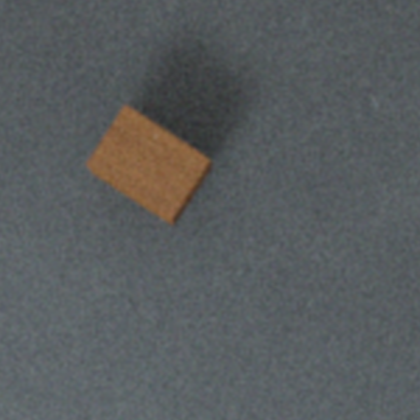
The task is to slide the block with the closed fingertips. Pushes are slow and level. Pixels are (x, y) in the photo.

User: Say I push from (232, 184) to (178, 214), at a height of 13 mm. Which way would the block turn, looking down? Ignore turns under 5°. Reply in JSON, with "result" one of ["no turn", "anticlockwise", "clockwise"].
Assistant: {"result": "clockwise"}
